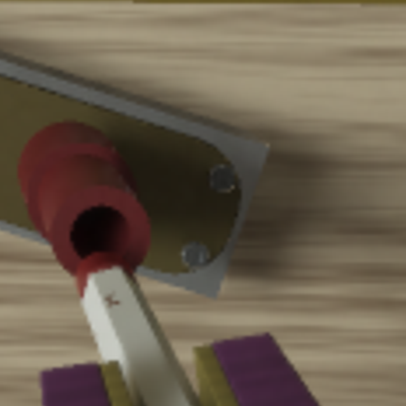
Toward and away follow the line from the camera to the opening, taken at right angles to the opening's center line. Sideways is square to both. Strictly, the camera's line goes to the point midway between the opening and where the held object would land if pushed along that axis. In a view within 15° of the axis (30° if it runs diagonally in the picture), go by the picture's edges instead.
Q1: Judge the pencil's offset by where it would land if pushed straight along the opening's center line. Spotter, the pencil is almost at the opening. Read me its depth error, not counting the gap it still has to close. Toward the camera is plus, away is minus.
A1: -5.6 mm
